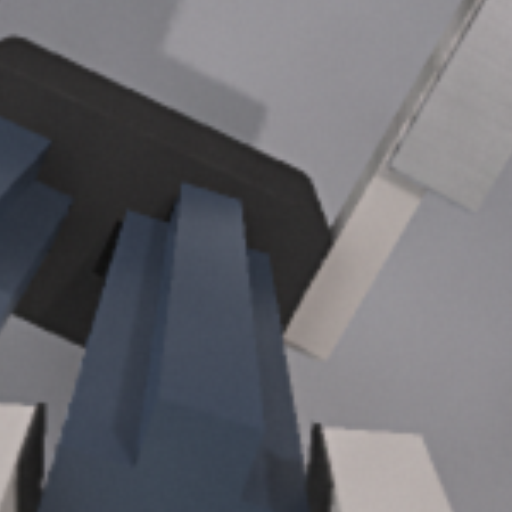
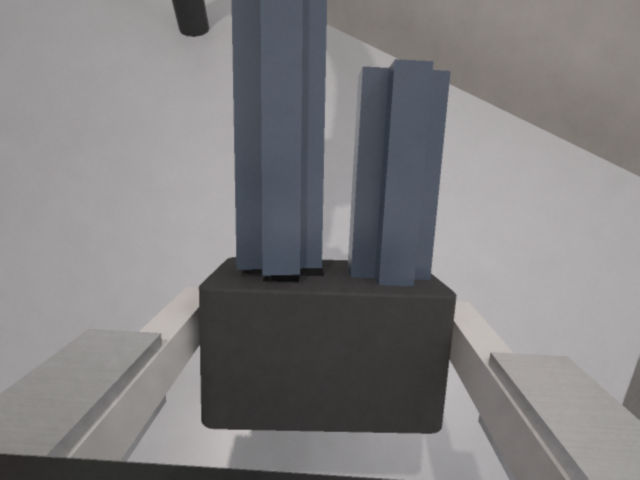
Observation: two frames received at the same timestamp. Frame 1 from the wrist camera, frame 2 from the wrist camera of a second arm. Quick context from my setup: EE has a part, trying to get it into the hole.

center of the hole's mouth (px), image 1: [171, 277]
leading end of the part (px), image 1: [188, 260]
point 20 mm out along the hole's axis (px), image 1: [166, 302]
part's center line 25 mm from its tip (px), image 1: [186, 294]
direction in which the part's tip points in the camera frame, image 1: [0.06, -0.25, 0.97]
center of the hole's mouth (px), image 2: [284, 270]
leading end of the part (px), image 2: [279, 264]
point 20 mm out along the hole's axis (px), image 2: [285, 222]
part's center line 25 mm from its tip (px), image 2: [279, 200]
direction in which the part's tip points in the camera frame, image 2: [-0.02, 0.99, 0.15]
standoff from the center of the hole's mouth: 4 mm
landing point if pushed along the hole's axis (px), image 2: [278, 274]
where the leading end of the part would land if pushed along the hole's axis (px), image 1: [189, 255]

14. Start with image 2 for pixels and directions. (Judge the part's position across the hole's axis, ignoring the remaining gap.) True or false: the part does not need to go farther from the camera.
False

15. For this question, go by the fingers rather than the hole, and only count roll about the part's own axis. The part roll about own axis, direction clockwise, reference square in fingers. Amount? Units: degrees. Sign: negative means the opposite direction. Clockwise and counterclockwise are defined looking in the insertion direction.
14

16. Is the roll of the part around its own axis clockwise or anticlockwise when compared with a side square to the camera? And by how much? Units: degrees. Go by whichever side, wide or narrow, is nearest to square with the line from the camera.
anticlockwise, 3°

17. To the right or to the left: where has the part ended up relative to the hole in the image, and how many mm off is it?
To the left, 2 mm

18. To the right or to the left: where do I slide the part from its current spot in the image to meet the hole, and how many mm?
To the right, 2 mm

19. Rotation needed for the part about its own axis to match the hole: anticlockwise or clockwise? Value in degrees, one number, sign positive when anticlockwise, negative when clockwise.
-8

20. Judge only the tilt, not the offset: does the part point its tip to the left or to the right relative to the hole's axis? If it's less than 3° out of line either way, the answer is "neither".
neither

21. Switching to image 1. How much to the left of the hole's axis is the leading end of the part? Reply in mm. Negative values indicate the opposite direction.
-4

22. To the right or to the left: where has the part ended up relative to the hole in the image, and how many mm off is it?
To the right, 4 mm
